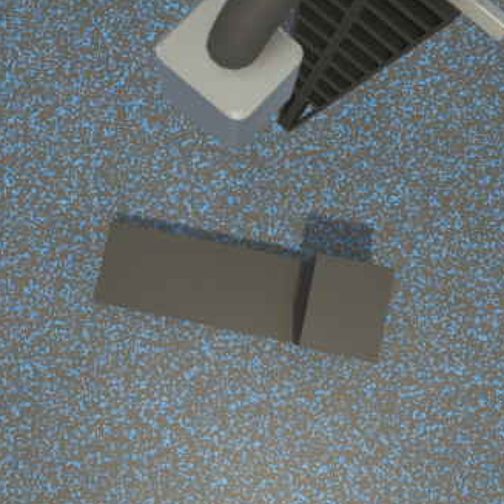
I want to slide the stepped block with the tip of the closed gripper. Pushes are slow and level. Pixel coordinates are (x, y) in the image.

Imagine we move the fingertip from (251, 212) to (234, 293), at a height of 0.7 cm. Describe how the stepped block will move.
It slides, and turns counterclockwise by about 25° (seen from above).
